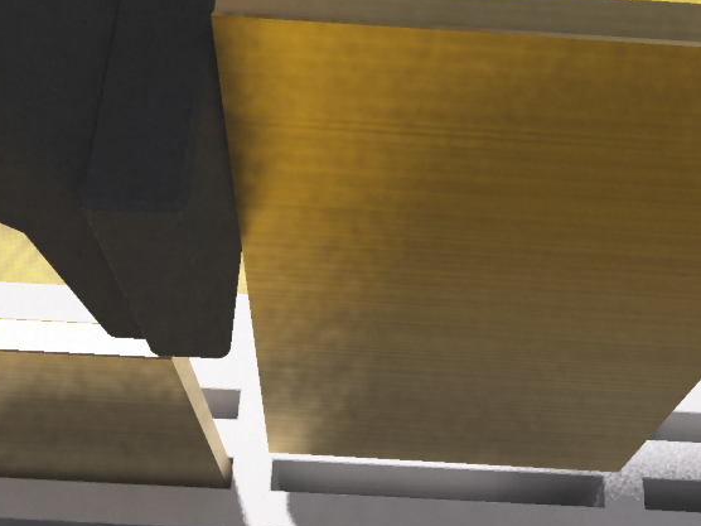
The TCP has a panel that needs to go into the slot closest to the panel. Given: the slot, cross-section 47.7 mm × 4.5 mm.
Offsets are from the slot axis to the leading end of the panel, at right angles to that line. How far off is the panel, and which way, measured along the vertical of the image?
1.7 mm toward the top

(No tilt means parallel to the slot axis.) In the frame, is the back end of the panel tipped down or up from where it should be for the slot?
up

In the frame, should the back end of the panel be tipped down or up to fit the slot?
down
